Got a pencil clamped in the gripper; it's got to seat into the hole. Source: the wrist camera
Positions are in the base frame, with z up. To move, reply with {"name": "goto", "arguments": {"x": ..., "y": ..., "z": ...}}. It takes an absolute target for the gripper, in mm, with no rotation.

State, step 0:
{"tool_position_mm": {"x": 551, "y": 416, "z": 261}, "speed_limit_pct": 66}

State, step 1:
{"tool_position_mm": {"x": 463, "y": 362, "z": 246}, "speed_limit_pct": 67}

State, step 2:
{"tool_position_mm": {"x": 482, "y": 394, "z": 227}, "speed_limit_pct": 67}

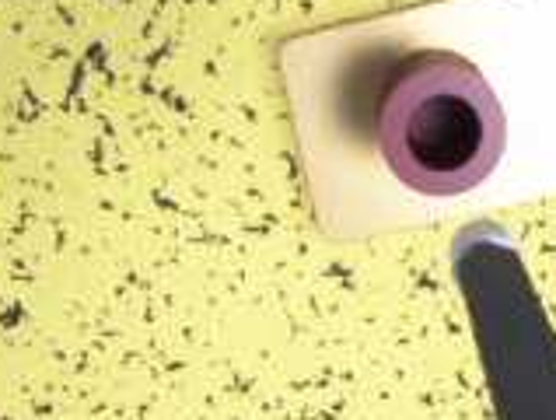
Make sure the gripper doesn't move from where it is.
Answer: {"name": "goto", "arguments": {"x": 482, "y": 394, "z": 227}}

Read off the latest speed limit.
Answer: 67%

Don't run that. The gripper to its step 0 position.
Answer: {"name": "goto", "arguments": {"x": 551, "y": 416, "z": 261}}
